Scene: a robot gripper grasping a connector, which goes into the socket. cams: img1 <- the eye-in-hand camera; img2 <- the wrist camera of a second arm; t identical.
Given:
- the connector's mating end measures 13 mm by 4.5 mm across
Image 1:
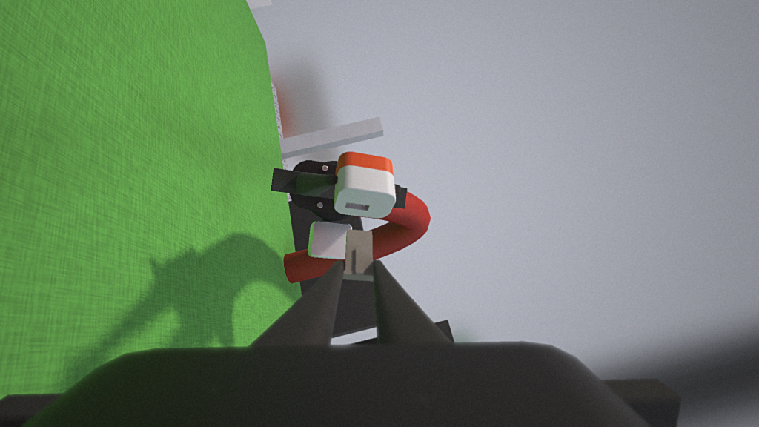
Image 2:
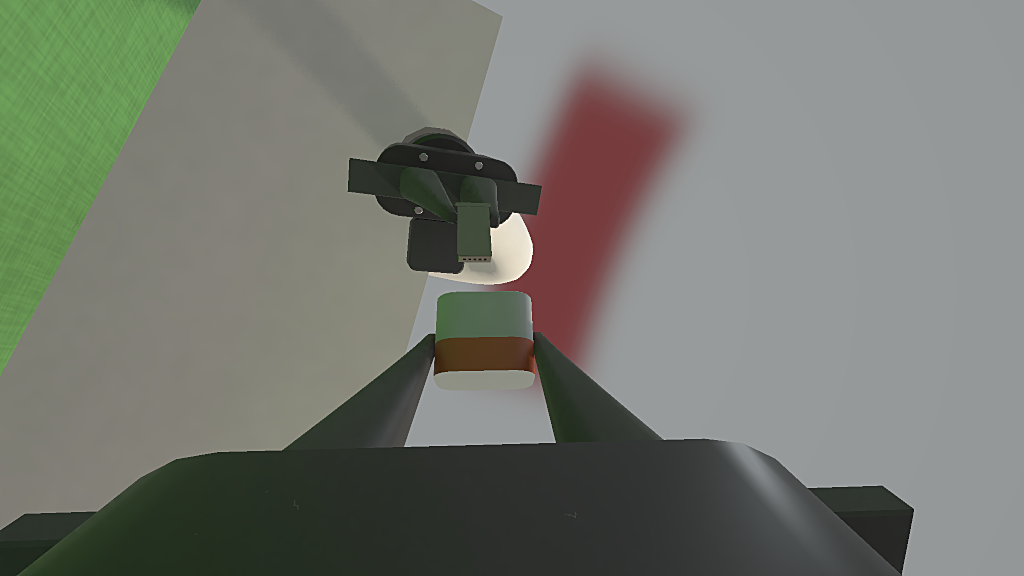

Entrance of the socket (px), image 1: x=357, y=206
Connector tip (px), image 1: x=359, y=232
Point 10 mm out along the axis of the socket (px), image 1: x=357, y=221
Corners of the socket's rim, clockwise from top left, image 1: x=346, y=202, x=369, y=205, x=367, y=210, x=344, y=207
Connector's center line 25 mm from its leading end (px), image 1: x=358, y=273
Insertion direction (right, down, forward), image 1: [-0.05, -0.81, 0.59]
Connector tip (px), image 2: x=474, y=259
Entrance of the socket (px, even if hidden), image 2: x=474, y=302
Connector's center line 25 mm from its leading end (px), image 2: x=472, y=210
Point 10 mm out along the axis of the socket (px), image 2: x=474, y=277
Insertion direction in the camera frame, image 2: [0.03, 0.89, -0.45]
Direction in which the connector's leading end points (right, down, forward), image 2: [0.08, 0.85, -0.53]
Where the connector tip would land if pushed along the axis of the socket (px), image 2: x=474, y=307
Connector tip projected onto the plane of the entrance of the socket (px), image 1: x=358, y=201
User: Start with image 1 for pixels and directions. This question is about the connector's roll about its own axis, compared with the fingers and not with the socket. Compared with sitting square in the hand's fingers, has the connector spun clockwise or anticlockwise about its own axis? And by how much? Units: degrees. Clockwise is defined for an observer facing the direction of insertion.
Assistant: Clockwise, 8°
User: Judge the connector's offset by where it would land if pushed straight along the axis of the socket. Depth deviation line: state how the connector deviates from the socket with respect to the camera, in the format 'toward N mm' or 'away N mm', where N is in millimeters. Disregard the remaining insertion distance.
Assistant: toward 4.5 mm
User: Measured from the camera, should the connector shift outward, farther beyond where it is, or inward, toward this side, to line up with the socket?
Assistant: Outward
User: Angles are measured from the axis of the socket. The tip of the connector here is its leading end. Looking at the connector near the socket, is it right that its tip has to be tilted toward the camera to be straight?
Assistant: Yes
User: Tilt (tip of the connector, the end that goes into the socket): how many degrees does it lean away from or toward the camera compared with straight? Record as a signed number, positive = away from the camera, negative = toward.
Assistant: 6°
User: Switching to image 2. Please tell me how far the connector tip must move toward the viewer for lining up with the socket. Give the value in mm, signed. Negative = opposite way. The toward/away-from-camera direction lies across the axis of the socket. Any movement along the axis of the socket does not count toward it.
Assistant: +4.6
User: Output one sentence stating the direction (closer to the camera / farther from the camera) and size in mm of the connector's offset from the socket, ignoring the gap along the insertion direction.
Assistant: The connector is 4.6 mm farther from the camera.
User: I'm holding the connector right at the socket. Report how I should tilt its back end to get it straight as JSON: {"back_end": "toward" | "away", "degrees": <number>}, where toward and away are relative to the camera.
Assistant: {"back_end": "toward", "degrees": 5}
